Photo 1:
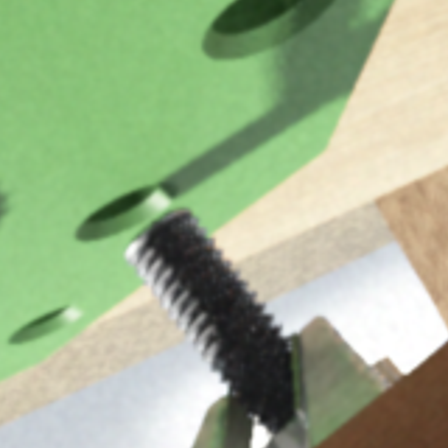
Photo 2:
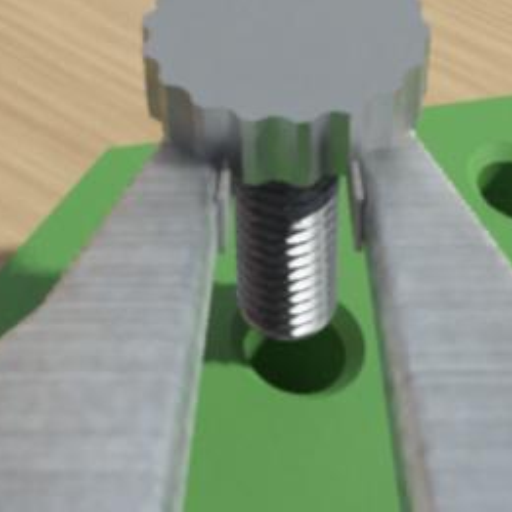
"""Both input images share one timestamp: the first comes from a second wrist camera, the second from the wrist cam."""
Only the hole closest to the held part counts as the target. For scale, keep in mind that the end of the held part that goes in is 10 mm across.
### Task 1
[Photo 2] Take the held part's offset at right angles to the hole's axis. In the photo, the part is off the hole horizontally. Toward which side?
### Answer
The left side
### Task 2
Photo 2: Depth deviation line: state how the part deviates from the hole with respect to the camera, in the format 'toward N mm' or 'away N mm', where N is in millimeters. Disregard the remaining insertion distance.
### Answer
away 0.9 mm
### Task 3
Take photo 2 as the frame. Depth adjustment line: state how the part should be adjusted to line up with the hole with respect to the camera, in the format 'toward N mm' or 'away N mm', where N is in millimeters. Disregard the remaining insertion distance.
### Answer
toward 0.9 mm
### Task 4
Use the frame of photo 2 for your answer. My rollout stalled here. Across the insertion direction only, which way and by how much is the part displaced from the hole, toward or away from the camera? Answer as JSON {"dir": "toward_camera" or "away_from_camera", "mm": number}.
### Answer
{"dir": "away_from_camera", "mm": 0.9}
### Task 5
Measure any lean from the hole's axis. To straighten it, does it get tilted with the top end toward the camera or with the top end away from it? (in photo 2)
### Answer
Top away
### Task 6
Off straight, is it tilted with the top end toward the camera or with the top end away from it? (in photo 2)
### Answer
Top toward
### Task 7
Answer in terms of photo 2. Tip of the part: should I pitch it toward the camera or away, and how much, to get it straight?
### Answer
Toward, 3°
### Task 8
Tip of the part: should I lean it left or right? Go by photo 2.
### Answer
Left.
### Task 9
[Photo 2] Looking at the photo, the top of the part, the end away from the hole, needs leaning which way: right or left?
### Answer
right
